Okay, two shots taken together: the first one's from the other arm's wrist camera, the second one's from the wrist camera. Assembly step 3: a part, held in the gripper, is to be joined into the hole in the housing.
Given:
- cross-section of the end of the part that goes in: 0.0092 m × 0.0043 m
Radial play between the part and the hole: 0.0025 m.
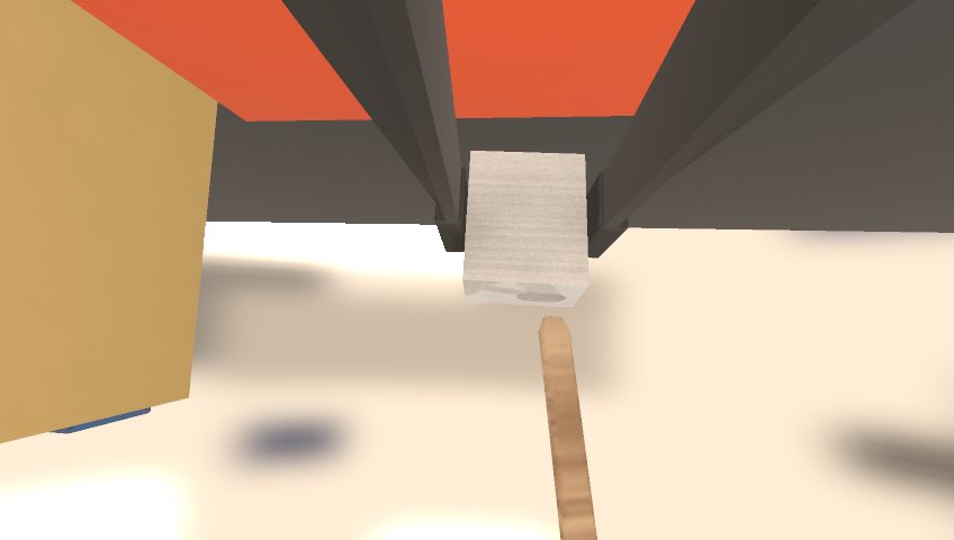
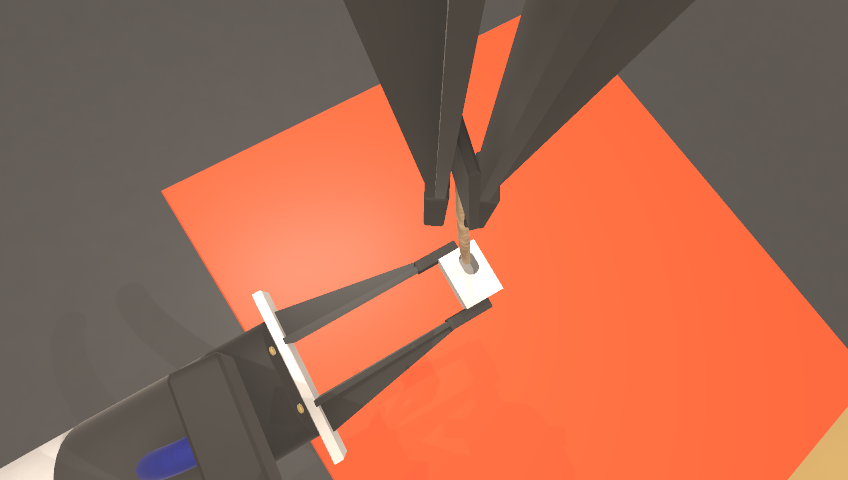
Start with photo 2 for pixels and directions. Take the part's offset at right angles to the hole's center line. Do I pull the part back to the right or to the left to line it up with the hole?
right

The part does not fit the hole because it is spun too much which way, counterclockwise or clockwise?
clockwise

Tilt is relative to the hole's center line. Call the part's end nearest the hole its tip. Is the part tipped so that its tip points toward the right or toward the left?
Its tip points toward the right.

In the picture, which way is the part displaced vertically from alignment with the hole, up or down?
Up

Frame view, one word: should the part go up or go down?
down

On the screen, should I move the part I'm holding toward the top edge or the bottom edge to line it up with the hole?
bottom

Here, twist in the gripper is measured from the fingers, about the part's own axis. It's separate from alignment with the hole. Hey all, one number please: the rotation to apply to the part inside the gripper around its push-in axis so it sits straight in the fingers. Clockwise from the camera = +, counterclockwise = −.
18.0°

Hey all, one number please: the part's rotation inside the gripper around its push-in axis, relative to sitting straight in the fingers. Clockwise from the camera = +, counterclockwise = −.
-18.0°

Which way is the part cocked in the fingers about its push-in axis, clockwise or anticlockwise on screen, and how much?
anticlockwise, 18.0°

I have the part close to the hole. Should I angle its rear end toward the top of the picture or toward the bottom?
Bottom

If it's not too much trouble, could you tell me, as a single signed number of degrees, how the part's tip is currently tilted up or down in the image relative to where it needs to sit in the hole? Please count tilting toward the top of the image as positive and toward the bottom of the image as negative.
-4.5°
